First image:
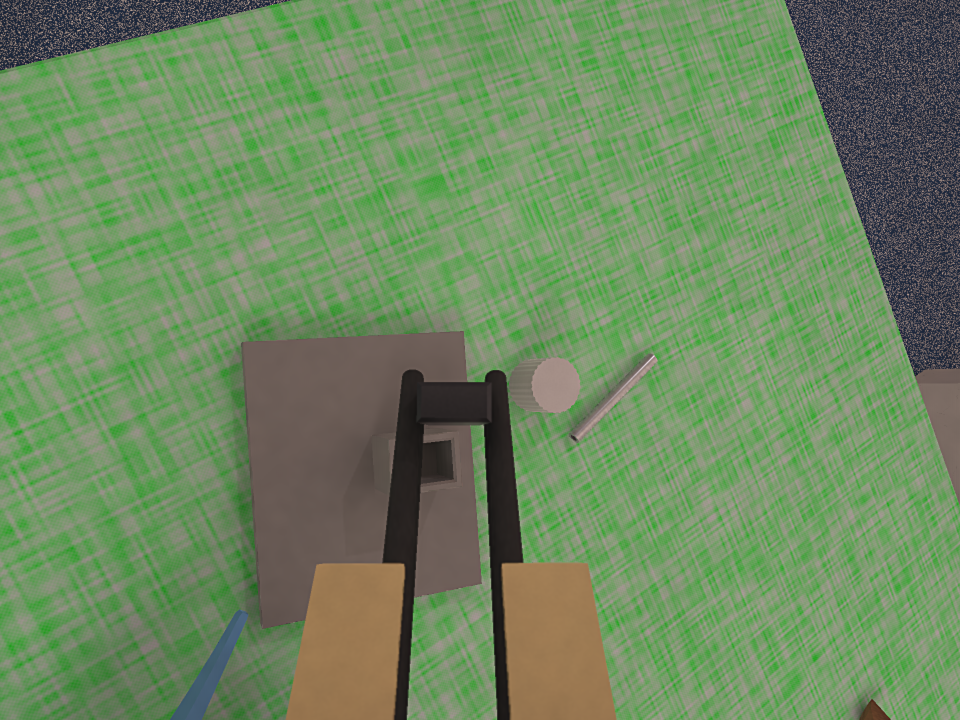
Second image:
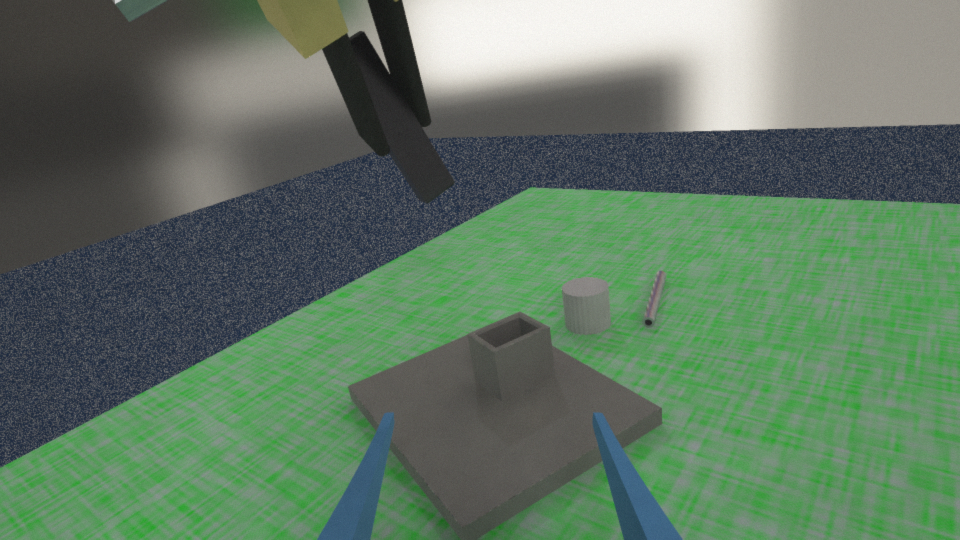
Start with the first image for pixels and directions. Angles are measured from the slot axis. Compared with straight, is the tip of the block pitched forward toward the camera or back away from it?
The tip is pitched back away from the camera.
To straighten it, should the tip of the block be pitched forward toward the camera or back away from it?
The tip should be pitched forward toward the camera.
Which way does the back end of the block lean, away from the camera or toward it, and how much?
Toward the camera, 21 degrees.
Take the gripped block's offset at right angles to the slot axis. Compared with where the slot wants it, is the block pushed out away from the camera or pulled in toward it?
Pulled in
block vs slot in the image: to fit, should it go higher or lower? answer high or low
low
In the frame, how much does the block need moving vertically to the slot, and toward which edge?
19.1 mm, toward the bottom edge
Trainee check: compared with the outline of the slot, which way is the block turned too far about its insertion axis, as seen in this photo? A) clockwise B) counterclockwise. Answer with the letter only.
A
